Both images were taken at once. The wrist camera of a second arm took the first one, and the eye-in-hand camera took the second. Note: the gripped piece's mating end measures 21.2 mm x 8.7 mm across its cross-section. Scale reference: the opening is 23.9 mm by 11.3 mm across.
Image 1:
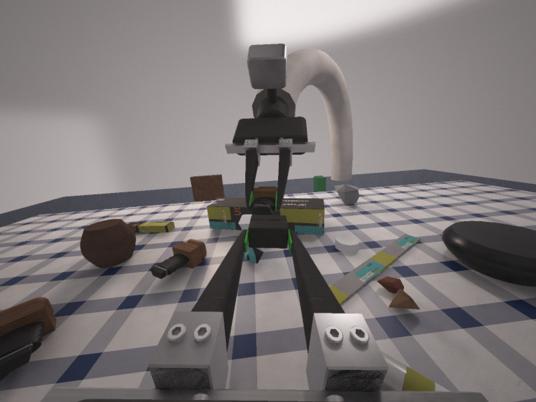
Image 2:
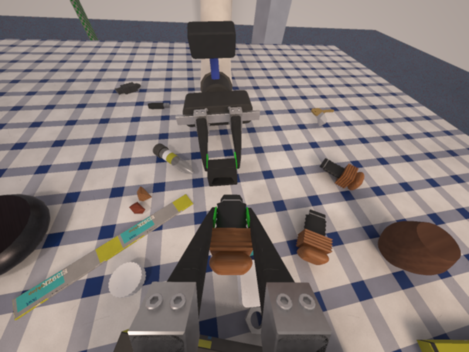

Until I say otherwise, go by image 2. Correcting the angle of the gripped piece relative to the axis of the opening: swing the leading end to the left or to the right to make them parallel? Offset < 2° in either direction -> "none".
Left

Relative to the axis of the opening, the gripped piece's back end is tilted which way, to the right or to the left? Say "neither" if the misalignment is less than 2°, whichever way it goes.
Left

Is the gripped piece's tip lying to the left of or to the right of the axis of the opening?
Right

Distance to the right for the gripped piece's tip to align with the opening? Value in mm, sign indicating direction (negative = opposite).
-7.8

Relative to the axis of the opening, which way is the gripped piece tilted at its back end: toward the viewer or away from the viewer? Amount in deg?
Away, 3°

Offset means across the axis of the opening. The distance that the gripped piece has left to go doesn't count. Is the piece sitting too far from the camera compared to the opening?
No

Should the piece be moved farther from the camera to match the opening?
Yes
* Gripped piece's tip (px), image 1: (261, 211)
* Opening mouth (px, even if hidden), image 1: (268, 224)
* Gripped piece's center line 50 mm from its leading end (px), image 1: (266, 196)
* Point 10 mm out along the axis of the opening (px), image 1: (268, 219)
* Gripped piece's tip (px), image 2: (231, 196)
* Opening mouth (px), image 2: (222, 180)
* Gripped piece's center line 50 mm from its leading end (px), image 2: (230, 254)
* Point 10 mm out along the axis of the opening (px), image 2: (223, 188)
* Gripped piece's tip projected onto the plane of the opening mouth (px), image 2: (230, 178)
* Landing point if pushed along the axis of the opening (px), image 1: (259, 221)
